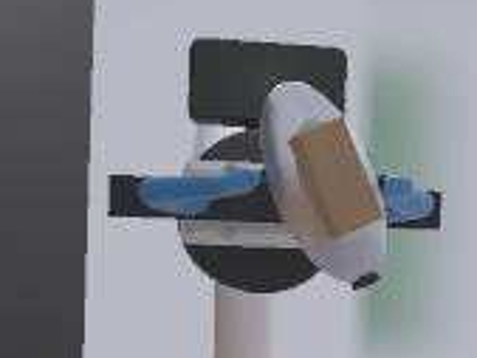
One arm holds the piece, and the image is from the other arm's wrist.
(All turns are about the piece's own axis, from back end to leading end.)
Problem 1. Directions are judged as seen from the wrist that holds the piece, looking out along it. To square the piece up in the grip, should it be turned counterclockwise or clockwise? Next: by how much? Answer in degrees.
25° counterclockwise
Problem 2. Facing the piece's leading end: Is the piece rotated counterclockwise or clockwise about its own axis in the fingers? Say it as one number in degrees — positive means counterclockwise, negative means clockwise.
25
